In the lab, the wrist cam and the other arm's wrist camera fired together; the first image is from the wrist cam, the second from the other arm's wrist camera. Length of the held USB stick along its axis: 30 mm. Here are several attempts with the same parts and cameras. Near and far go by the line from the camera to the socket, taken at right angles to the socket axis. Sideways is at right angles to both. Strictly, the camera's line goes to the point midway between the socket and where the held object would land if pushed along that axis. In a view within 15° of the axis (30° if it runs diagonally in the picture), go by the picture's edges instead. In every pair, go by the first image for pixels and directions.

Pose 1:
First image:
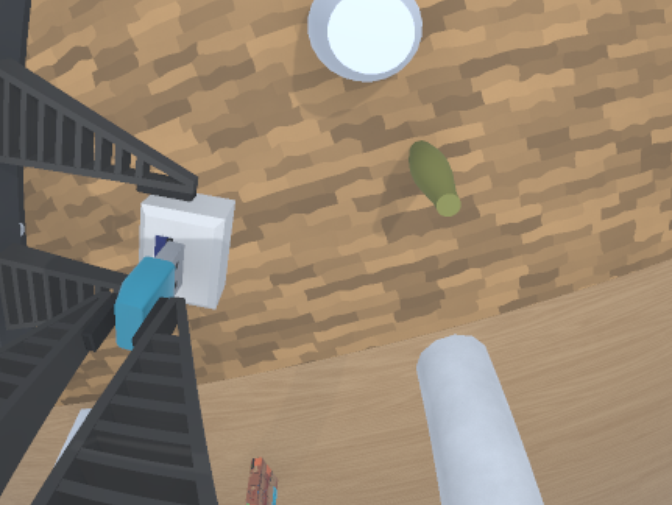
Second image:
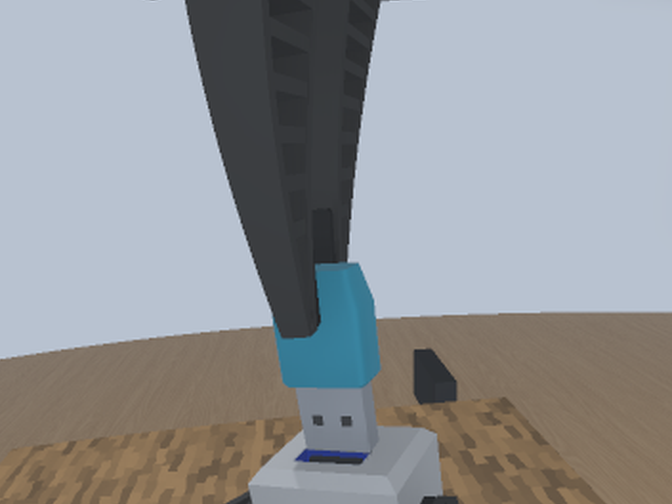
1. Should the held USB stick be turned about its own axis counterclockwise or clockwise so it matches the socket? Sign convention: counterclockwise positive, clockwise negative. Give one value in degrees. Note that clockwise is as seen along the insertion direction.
0
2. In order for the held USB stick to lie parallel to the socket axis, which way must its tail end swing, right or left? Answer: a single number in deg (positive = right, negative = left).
2
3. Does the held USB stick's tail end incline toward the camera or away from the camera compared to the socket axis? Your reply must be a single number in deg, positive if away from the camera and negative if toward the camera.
2
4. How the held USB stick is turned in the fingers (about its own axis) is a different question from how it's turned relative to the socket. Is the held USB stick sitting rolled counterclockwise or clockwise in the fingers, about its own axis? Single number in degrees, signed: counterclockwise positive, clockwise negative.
-10
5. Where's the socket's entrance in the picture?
(163, 258)
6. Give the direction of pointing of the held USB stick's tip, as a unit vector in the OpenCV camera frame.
[0.04, -0.40, 0.92]

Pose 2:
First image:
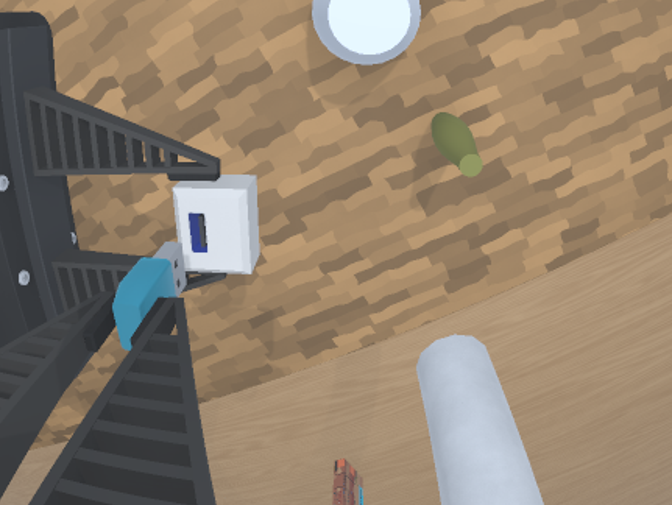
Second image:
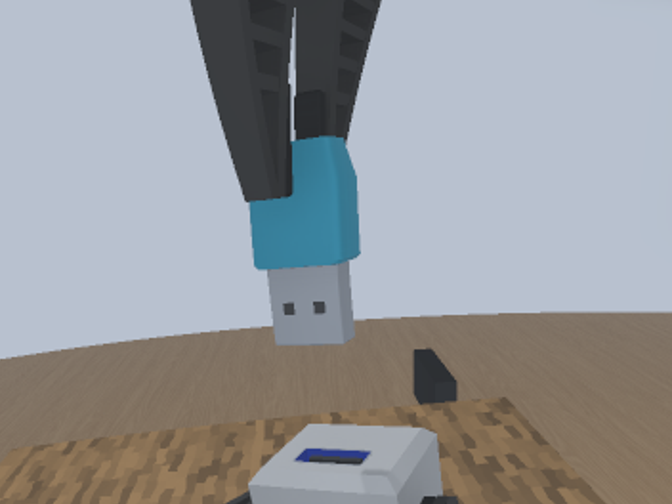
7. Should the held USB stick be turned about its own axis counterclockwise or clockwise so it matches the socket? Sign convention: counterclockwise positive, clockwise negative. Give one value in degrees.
0
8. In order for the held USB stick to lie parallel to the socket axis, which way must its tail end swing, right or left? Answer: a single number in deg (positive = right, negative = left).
0
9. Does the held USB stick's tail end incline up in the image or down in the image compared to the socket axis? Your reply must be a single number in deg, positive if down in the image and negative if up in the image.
0
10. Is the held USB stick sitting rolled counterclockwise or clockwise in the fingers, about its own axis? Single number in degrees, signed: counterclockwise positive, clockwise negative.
0
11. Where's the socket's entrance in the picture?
(198, 233)
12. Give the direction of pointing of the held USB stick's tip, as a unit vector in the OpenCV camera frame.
[0.04, -0.40, 0.92]

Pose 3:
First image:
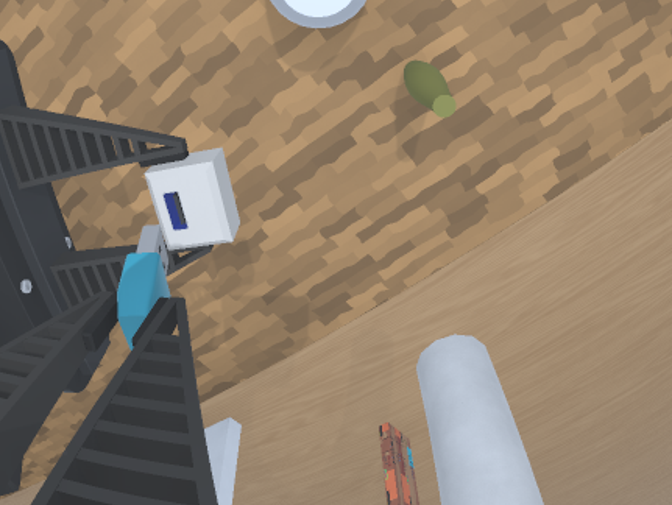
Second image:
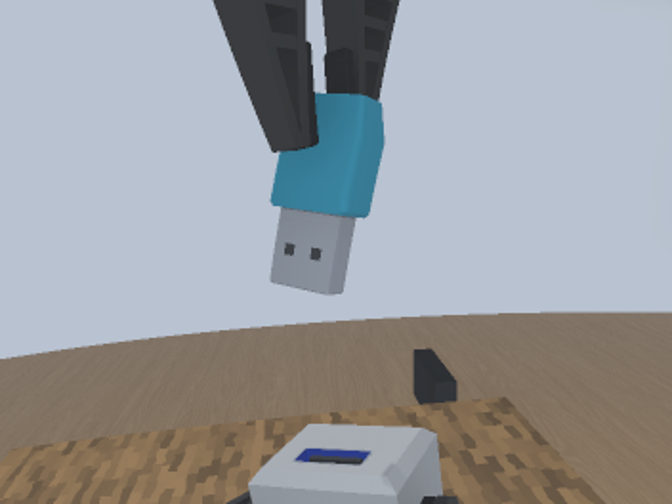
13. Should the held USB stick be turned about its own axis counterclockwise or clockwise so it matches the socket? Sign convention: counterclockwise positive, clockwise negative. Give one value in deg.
9
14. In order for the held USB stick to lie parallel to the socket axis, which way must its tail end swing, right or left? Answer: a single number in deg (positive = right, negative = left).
-8
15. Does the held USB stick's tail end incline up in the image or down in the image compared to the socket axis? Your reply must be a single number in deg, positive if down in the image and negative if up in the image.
11
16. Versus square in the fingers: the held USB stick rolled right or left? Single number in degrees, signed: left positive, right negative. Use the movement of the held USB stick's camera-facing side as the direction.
-1
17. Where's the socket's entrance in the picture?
(175, 211)
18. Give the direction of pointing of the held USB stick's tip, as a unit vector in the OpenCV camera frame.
[-0.15, -0.62, 0.77]

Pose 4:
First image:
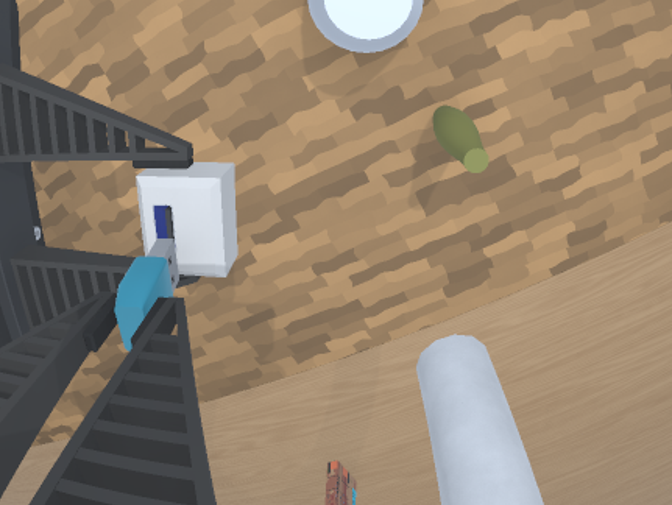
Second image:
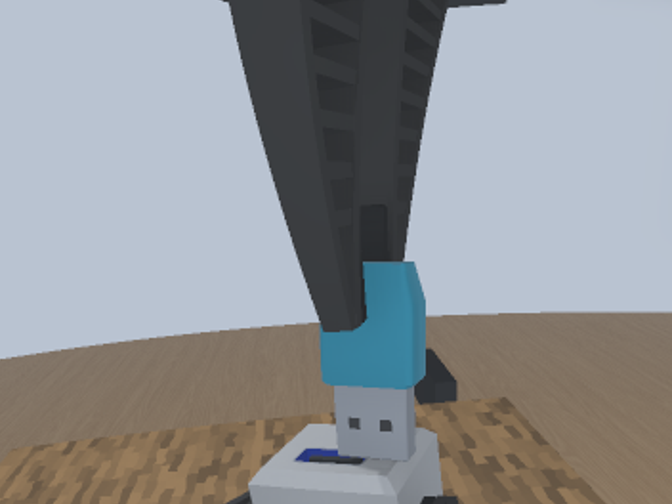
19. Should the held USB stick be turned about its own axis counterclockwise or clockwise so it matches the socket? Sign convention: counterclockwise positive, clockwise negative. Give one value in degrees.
-1
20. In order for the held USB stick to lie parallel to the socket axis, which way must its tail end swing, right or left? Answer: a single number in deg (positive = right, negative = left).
-6
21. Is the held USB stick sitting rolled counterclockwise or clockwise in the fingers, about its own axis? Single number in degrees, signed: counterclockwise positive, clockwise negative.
0
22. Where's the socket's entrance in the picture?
(164, 228)
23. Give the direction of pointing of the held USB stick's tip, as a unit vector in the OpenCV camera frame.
[-0.05, -0.45, 0.89]

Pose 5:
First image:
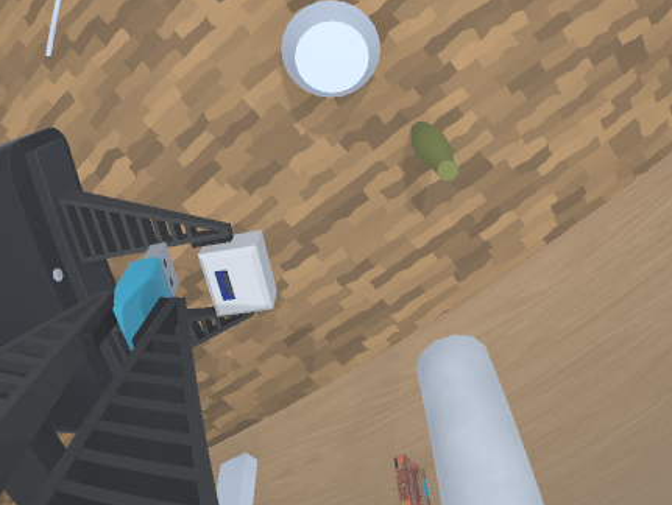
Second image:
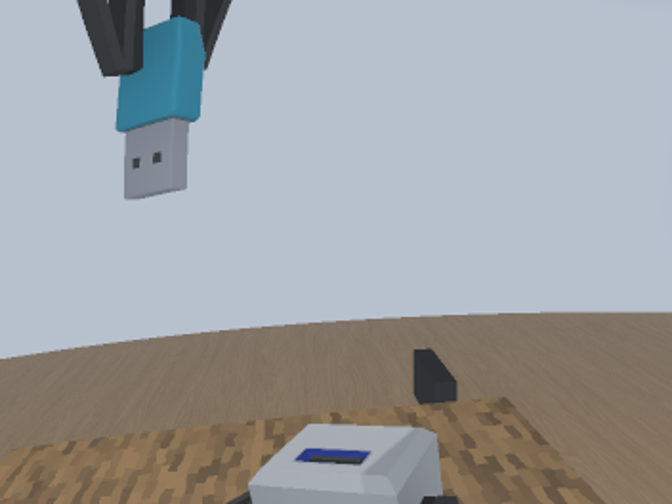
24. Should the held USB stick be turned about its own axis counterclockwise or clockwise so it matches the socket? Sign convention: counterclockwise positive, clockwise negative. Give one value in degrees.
1
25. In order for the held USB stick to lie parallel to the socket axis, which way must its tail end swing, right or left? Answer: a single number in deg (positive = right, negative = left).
-5
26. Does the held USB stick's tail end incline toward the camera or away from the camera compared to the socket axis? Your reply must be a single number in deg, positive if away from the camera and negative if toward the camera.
-4
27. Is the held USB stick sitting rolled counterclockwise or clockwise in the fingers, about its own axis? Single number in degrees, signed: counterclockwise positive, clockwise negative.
11
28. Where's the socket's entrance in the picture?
(225, 285)
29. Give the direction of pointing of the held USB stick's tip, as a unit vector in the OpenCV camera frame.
[-0.11, -0.38, 0.92]
